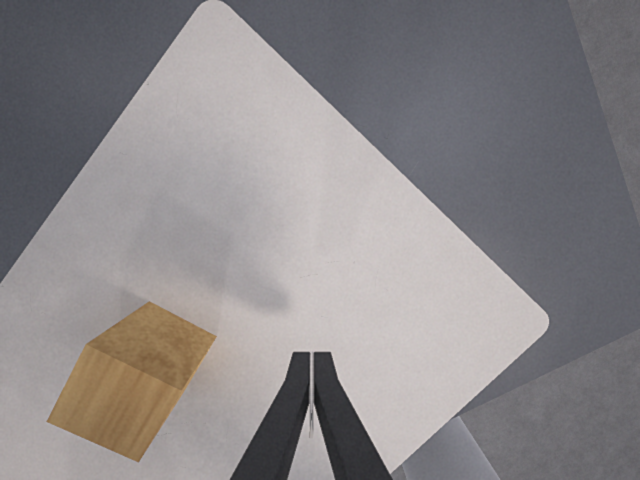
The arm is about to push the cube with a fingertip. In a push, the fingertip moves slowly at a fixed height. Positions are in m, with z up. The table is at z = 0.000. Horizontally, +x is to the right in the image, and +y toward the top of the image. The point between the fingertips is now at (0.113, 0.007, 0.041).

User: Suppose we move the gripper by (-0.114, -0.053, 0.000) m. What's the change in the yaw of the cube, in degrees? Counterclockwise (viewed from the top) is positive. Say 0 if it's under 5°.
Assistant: -30
